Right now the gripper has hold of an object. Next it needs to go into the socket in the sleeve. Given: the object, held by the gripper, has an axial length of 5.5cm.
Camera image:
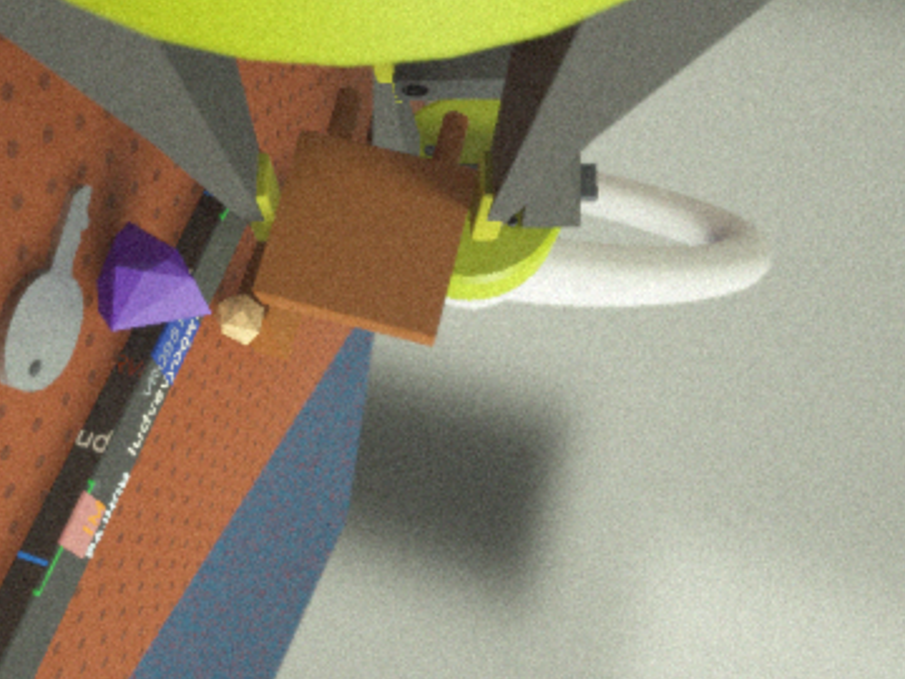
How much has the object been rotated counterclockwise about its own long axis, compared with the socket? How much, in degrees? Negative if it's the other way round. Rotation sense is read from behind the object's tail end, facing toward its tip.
-5

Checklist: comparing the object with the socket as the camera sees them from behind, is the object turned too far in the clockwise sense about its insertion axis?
Yes

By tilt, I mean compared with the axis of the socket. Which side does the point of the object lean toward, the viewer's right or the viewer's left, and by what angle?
The viewer's right, 12°

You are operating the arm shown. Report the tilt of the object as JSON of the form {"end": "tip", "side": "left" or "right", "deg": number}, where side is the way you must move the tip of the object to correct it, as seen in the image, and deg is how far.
{"end": "tip", "side": "left", "deg": 12}

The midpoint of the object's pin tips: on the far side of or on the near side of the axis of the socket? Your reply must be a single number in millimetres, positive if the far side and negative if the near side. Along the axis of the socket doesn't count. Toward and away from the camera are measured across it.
-5.4
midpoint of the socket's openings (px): [468, 89]
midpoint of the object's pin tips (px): [404, 103]
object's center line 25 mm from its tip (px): [377, 199]
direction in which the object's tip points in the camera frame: [0.26, -0.95, 0.19]
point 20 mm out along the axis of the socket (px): [466, 165]
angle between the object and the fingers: 94 degrees
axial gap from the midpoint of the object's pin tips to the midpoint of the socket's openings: 6.5 mm
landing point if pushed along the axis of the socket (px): [404, 79]
